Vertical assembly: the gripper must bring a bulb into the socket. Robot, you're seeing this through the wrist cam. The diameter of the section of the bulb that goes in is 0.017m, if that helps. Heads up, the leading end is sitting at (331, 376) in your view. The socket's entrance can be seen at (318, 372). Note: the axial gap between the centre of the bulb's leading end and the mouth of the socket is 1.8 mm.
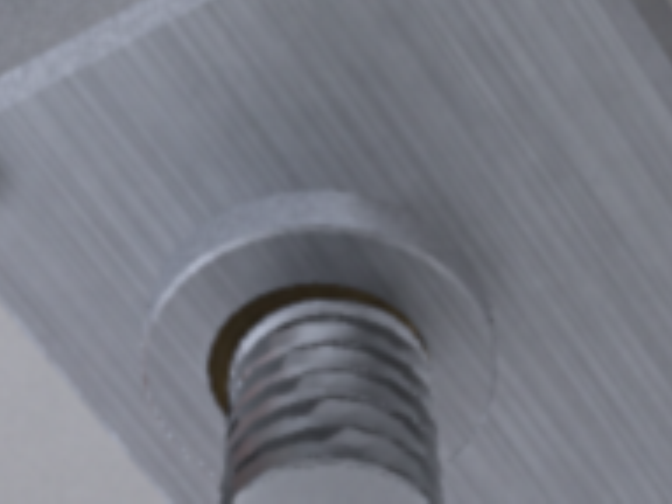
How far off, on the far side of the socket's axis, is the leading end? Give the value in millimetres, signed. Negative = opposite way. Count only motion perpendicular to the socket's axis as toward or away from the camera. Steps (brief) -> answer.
Leading end at (331, 376), socket at (318, 372)
Gap along the axis ≈ 1.8 mm
Pushed straight in, it lands at (331, 360)
Its miss has a component of 12.7 px towards the camera
Scale that way ≈ 9.52 px/mm
Offset = 12.7 / 9.52 = 1.3 mm
=> -1.3
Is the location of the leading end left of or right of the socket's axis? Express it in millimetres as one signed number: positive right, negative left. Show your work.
Leading end at (331, 376), socket at (318, 372)
Gap along the axis ≈ 1.8 mm
Pushed straight in, it lands at (331, 360)
Its miss has a component of 12.9 px right
Scale that way ≈ 12.14 px/mm
Offset = 12.9 / 12.14 = 1.1 mm
=> 1.1
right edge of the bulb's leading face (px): (426, 378)
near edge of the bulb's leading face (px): (332, 301)
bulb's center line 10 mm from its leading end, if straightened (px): (331, 476)
